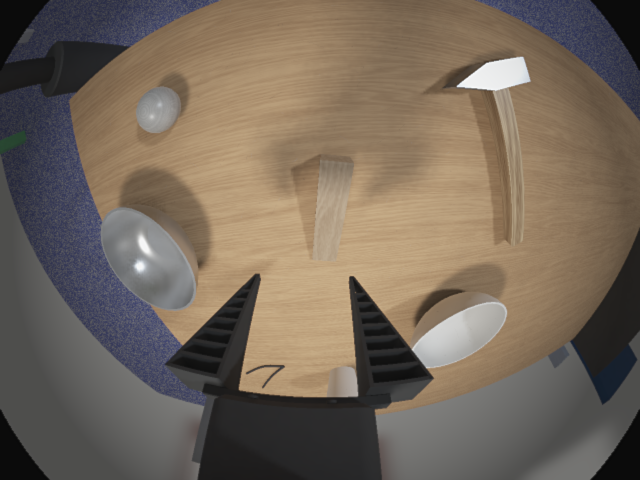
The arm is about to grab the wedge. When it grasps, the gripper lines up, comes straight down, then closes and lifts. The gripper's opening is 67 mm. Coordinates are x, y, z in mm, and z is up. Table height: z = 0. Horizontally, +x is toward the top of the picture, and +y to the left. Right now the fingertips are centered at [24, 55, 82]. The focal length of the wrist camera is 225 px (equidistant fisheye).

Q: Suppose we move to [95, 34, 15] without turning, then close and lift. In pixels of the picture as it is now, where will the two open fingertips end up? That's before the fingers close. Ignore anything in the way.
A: [292, 161] and [369, 164]

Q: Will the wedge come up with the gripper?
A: Yes.

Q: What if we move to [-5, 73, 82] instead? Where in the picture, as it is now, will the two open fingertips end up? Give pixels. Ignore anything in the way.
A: [246, 301] and [324, 305]

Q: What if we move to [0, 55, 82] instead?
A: [265, 298] and [346, 301]

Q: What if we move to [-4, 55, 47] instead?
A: [272, 274] and [343, 276]

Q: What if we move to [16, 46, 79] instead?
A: [274, 282] and [359, 284]

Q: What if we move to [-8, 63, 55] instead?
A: [264, 283] and [335, 285]

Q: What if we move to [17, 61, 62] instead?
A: [260, 266] and [339, 269]

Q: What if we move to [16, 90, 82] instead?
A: [222, 282] and [303, 287]

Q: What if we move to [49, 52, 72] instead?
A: [263, 242] and [355, 243]
